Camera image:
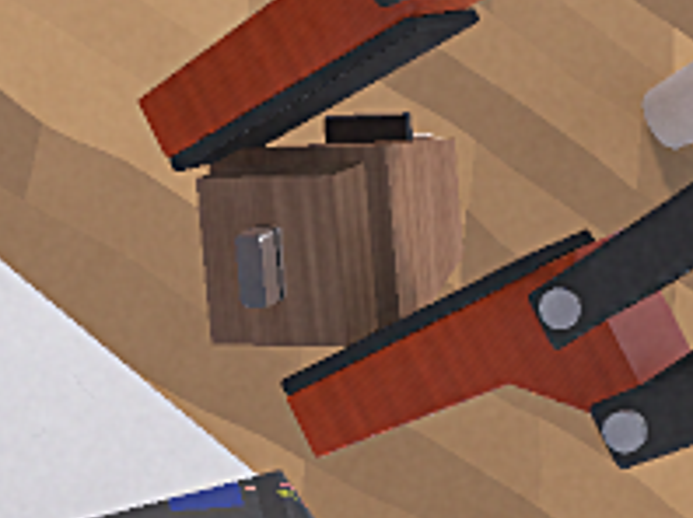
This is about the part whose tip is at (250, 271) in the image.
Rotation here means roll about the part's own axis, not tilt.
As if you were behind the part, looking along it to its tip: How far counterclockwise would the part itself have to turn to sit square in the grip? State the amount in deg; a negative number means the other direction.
-26
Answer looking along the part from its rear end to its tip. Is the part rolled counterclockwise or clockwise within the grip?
Counterclockwise
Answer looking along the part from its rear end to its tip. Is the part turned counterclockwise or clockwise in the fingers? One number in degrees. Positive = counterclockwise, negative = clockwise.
26
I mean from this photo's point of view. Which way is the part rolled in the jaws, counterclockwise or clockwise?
Clockwise
